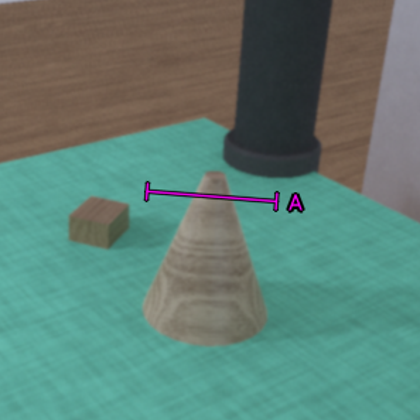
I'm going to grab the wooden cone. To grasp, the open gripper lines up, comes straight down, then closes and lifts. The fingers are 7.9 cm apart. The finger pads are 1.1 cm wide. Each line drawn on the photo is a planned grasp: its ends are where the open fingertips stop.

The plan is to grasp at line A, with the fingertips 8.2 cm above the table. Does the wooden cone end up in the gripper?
Yes
